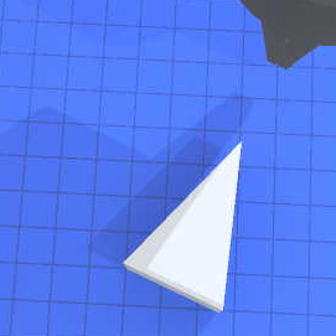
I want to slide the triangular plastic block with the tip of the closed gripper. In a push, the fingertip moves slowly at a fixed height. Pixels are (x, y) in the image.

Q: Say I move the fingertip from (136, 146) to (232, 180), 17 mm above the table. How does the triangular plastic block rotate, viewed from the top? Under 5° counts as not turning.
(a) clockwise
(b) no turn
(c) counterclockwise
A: a
